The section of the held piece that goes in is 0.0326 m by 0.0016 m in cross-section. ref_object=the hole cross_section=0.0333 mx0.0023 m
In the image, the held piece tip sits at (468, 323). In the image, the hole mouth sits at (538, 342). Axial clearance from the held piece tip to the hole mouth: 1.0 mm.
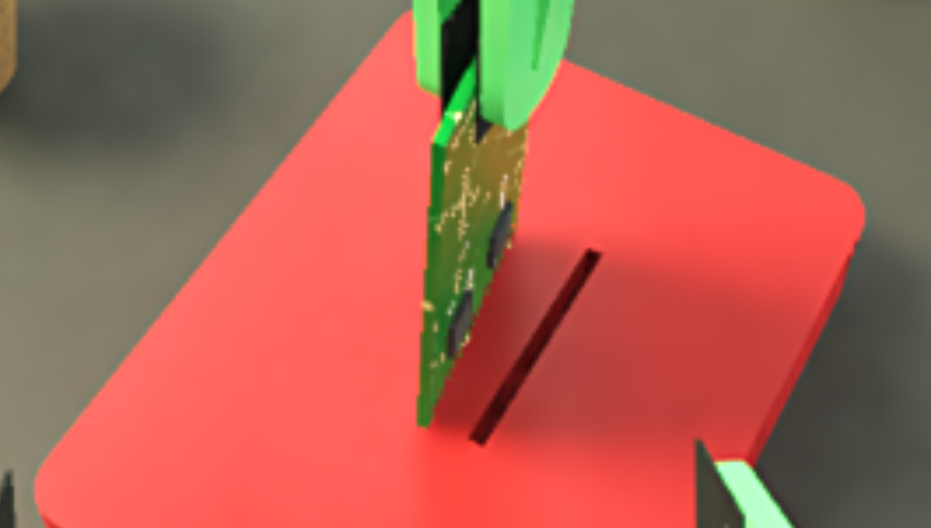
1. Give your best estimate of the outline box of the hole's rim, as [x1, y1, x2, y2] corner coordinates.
[467, 247, 603, 447]
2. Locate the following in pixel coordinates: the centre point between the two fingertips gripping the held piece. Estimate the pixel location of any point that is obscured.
(492, 89)
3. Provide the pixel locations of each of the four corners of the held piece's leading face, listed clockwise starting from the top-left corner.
(505, 225), (516, 229), (427, 430), (415, 426)
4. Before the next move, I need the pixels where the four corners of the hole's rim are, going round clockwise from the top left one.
(587, 247), (603, 254), (483, 447), (467, 438)
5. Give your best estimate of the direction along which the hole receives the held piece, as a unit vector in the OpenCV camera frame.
[0.02, 0.67, 0.74]
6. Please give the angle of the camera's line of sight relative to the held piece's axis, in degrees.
31°
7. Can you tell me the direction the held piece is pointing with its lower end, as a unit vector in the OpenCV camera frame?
[0.00, 0.66, 0.75]
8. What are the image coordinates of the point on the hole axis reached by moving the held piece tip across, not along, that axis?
(538, 339)
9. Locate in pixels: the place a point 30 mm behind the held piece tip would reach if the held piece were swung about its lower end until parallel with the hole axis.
(475, 186)
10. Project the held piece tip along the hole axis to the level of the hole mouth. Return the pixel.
(468, 327)
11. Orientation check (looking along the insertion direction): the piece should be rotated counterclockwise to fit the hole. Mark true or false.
False
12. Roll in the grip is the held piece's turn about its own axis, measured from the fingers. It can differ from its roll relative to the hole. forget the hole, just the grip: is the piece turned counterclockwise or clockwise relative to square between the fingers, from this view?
counterclockwise
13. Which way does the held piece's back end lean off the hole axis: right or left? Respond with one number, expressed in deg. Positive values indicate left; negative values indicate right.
-1
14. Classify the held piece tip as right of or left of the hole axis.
Left
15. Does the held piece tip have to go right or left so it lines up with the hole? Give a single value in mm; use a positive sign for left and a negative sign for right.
-9.2
